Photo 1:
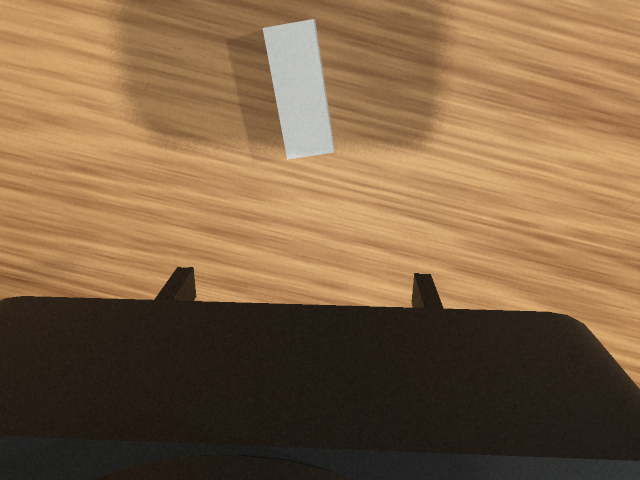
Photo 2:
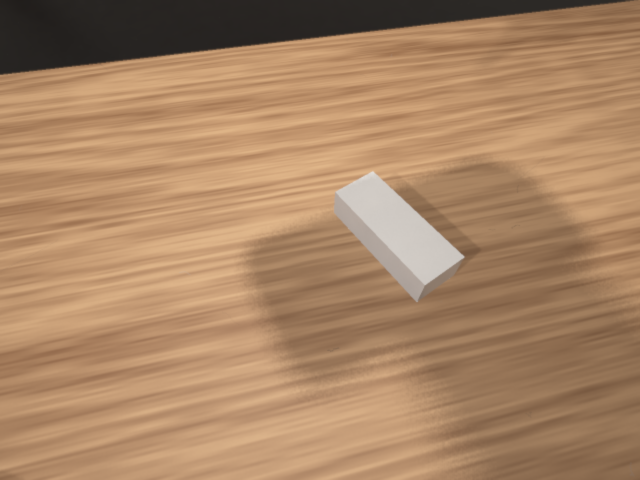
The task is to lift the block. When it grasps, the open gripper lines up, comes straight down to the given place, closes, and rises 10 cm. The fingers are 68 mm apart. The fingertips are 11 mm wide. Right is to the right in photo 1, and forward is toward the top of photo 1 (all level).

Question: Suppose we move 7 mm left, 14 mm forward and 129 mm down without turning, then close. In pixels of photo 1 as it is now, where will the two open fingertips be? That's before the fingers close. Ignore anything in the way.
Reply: (245, 149) and (370, 151)

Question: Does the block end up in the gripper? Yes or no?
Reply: Yes
